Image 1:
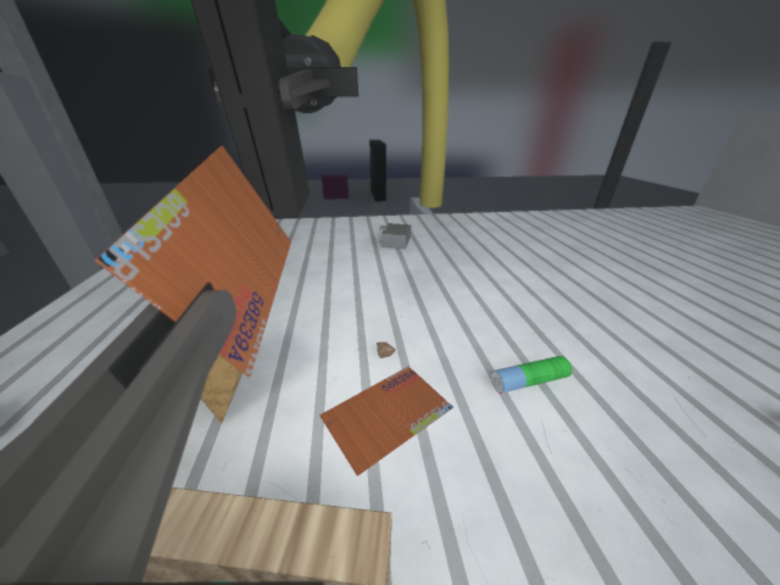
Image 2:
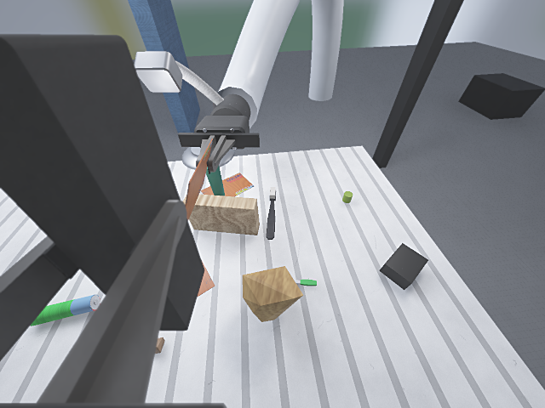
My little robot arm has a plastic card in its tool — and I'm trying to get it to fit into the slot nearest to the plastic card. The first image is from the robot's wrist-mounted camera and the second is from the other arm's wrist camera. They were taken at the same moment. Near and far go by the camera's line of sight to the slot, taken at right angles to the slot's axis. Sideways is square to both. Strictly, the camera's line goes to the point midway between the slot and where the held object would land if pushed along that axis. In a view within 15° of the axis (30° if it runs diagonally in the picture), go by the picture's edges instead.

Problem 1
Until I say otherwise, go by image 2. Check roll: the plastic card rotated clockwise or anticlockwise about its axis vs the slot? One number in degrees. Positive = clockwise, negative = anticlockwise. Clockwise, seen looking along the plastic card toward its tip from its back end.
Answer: -20

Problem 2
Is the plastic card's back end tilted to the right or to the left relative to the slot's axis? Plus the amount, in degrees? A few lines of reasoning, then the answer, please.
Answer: Tip at (184, 213)
50 mm back along its center line: (199, 179)
If it were straight, that would be at (202, 177)
The difference has a component of 1.2 px to the left
At about 1.16 px/mm, that's 1.2 / 1.16 = 1.0 mm
Its back end leans asin(1.0 / 50) = 1° that way, so its tip points to the right
Final answer: Left, 1°

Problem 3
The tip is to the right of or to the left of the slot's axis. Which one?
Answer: Left

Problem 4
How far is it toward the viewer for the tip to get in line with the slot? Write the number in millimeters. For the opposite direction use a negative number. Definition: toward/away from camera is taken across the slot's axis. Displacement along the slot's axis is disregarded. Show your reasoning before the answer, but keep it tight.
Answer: Image 2: tip at (184, 213), slot at (176, 237)
Image 1: tip at (260, 199), slot at (260, 164)
Let g be the gap along the axis, d the offset away from image 2's camera, and s the offset to the right in image 2
s ≈ -2.1 mm
In image 2 it looks 17.8 mm out along the axis: 0.79 g - 0.61 d - 0.01 s = 17.8
In image 1 it looks 10.7 mm across the axis (down is positive): 1.0 d - 0.08 s = 10.7
Solving: g = 30.6 mm, d = 10.5 mm
Final answer: 10.5

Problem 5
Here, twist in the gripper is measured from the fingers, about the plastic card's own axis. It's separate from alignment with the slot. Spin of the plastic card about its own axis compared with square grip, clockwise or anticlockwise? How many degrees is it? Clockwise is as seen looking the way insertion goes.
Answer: Anticlockwise, 20°

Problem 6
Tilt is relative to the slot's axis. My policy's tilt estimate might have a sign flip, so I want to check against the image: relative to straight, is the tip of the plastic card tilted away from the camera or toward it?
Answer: The tip is tilted toward the camera.

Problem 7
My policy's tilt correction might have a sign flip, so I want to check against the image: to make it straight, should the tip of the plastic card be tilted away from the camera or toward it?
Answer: The tip should be tilted away from the camera.
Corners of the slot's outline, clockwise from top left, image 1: (244, 110), (246, 110), (273, 208), (270, 208)
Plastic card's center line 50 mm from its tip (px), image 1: (228, 257)
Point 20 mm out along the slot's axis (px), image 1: (247, 176)
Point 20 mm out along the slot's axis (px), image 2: (186, 214)
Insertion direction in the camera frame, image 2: [0.00, 0.63, -0.78]
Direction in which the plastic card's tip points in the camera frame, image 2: [0.05, 0.59, -0.81]
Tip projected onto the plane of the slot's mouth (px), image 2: (167, 246)
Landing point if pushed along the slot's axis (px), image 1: (276, 178)
